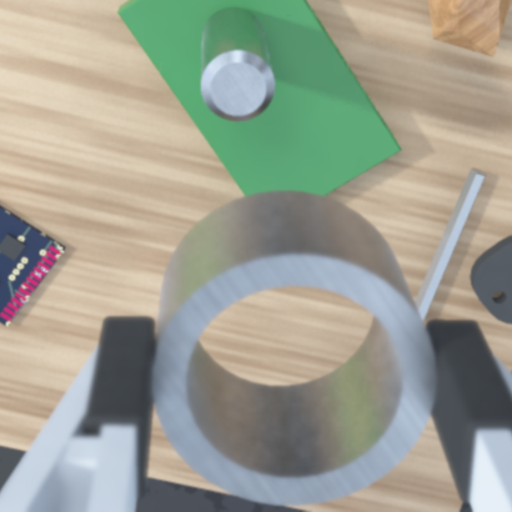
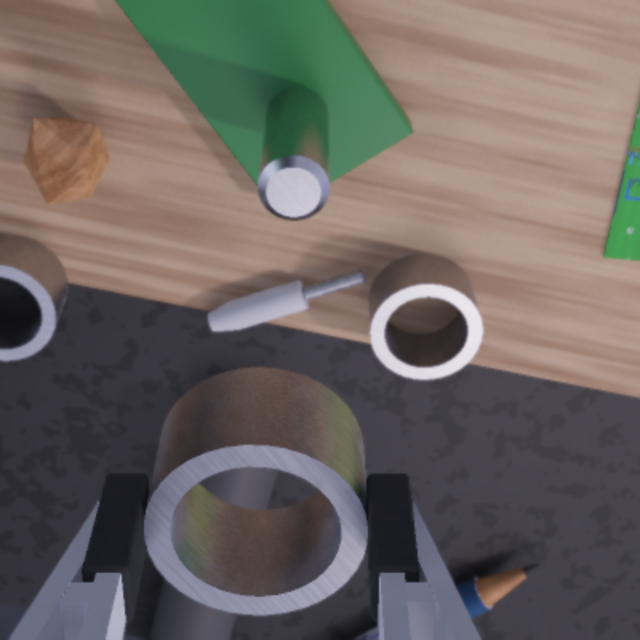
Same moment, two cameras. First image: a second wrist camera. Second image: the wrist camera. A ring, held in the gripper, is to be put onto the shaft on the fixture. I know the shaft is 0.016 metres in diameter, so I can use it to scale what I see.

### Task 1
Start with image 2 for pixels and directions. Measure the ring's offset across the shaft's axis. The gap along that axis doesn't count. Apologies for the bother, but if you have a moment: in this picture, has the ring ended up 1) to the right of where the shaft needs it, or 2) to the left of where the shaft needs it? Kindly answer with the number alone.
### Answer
2

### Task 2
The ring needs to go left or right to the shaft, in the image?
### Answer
Right
